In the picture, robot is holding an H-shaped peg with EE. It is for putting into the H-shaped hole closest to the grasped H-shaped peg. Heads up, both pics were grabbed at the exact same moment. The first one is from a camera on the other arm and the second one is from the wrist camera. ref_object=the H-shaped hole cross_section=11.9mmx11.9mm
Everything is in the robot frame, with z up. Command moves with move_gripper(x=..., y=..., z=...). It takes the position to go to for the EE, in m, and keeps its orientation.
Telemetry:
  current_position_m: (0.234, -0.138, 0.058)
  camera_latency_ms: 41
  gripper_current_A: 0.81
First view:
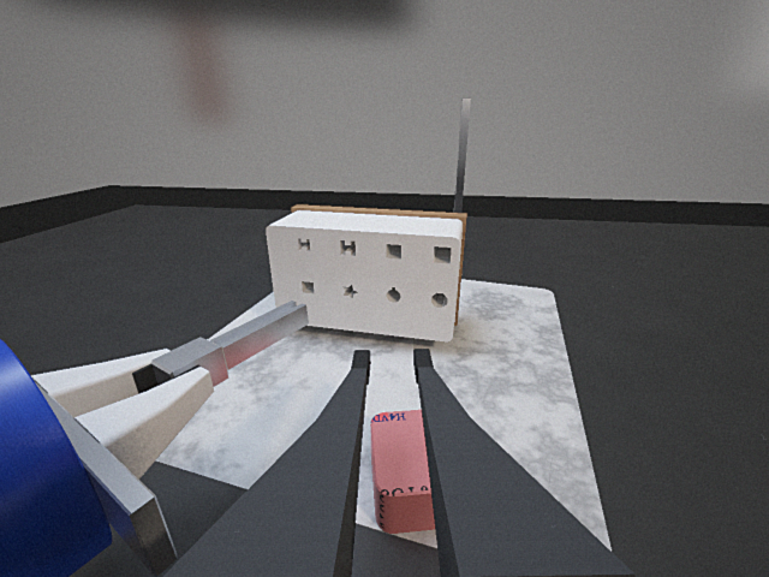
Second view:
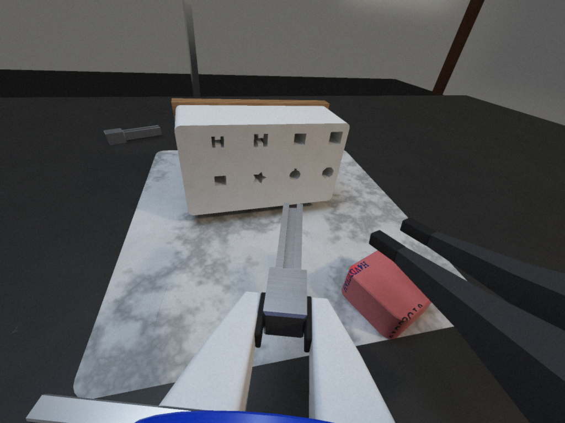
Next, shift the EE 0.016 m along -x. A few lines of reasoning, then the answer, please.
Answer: Now at (0.234, -0.138, 0.058)
Move by (-0.016, 0.000, 0.000)
x: 0.234 - 0.016 = 0.218
y: -0.138 + 0.000 = -0.138
z: 0.058 + 0.000 = 0.058
Answer: move_gripper(x=0.218, y=-0.138, z=0.058)
